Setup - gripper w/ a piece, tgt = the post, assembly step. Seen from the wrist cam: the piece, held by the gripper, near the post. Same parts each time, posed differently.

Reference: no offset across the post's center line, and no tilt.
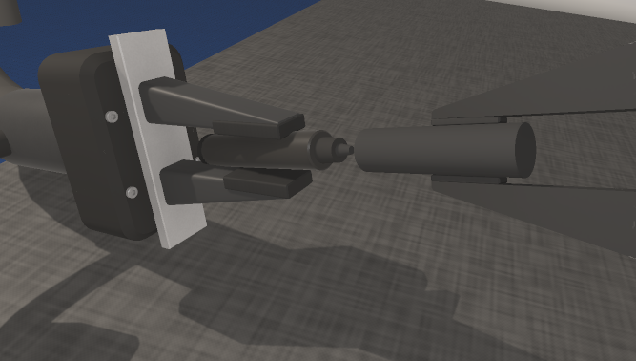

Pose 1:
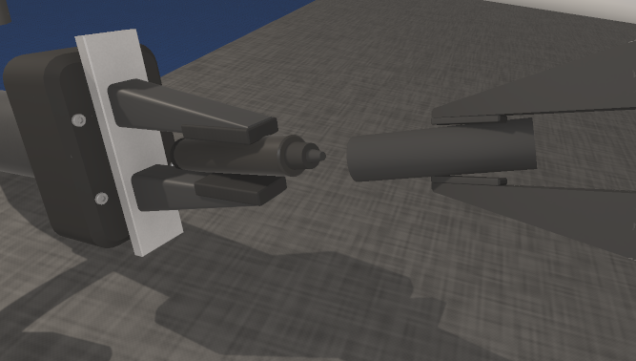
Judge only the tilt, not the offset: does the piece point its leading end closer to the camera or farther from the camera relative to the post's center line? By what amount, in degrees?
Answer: closer, 21°
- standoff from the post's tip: 12 mm

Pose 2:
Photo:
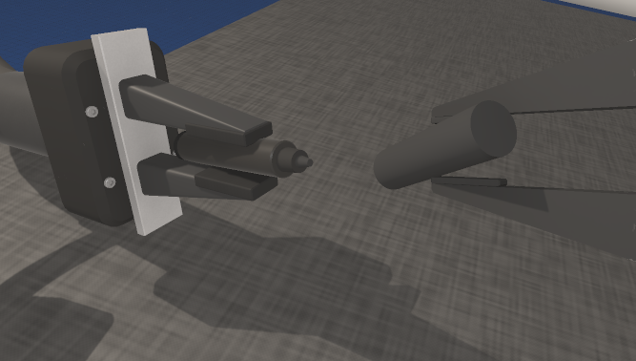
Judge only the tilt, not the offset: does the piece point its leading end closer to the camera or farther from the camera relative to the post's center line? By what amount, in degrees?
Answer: farther, 26°
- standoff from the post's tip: 29 mm

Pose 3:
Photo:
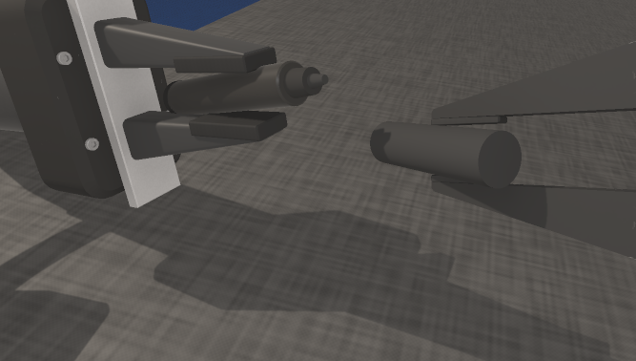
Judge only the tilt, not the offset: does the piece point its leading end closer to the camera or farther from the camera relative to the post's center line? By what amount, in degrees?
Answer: farther, 22°
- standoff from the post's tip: 3 mm

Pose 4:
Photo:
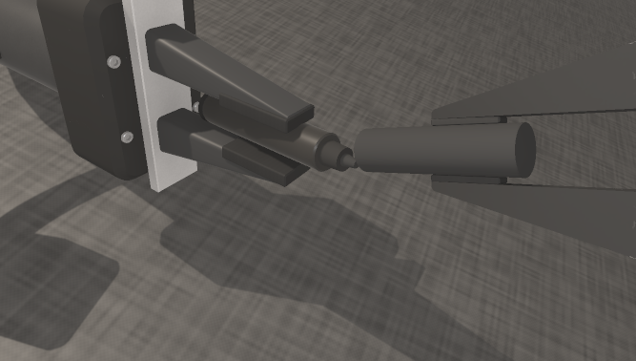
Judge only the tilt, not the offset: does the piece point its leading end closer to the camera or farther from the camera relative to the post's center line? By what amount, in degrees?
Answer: farther, 6°
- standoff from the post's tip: 4 mm

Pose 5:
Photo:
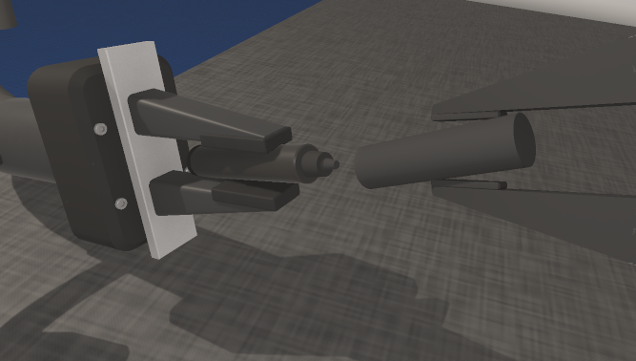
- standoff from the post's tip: 13 mm

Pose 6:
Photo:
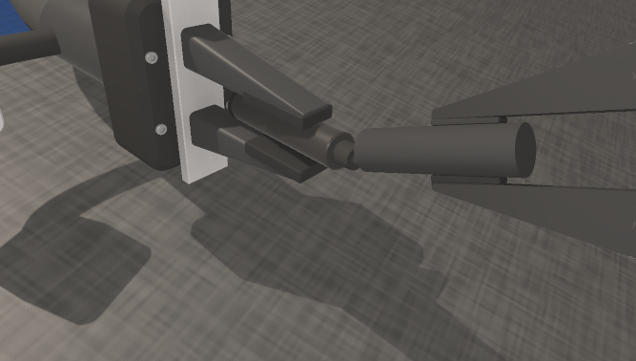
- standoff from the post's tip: 2 mm

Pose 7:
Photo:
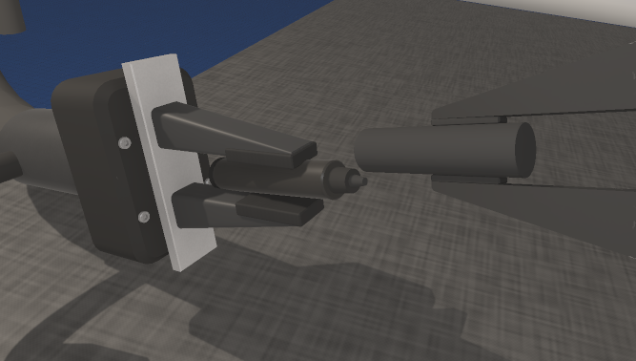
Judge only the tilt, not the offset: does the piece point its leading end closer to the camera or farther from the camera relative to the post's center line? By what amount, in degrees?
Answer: 0°
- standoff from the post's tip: 4 mm
